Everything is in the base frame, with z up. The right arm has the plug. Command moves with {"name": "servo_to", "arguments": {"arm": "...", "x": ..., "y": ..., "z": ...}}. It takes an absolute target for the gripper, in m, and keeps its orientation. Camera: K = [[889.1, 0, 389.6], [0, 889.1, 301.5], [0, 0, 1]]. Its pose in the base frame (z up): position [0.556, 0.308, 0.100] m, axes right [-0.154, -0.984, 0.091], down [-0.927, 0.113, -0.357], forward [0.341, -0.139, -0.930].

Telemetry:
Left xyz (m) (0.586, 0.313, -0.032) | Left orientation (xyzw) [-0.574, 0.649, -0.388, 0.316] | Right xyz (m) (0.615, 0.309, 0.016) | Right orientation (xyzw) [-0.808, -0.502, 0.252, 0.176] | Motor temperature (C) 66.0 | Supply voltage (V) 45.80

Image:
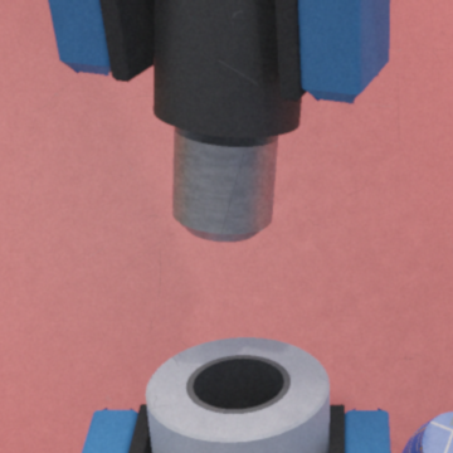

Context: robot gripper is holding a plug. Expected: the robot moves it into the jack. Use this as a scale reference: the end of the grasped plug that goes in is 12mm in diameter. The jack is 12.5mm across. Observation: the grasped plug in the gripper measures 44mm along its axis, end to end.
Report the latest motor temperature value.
66.0 C
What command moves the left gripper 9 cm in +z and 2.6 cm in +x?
{"name": "servo_to", "arguments": {"arm": "left", "x": 0.612, "y": 0.313, "z": 0.058}}
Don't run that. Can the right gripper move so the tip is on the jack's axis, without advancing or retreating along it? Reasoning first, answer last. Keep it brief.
Now at (0.615, 0.309, 0.016)
Move by (0.002, -0.001, -0.001)
x: 0.615 + 0.002 = 0.617
y: 0.309 - 0.001 = 0.308
z: 0.016 - 0.001 = 0.015
=> {"name": "servo_to", "arguments": {"arm": "right", "x": 0.617, "y": 0.308, "z": 0.015}}
